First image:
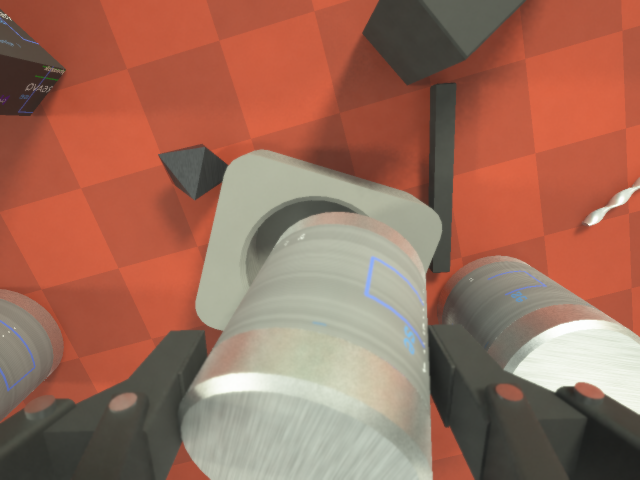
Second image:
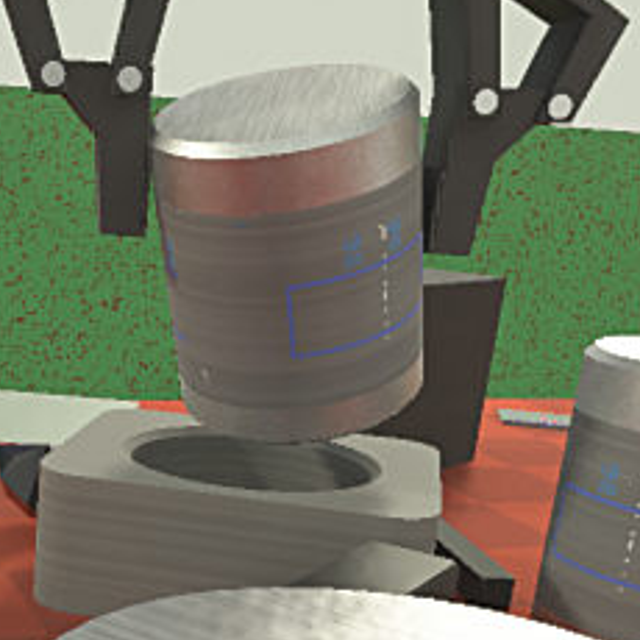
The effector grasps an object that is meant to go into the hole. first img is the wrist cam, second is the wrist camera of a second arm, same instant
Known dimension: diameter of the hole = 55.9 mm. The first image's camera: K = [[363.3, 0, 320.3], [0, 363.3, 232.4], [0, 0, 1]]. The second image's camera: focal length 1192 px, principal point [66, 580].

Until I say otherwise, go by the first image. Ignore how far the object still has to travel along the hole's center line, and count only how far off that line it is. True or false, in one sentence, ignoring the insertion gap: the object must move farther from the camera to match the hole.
True, it must move farther from the camera.
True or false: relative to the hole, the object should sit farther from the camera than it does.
True
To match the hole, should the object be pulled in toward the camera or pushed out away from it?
Pushed out
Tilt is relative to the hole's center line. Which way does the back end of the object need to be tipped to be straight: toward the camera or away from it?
The back end needs to be tipped toward the camera.
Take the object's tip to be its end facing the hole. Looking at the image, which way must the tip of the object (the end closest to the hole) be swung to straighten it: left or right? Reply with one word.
left
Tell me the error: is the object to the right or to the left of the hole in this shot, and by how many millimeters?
To the right, 10.9 millimeters
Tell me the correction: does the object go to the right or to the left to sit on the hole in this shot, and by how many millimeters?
To the left, 10.9 millimeters
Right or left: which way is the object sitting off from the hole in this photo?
right
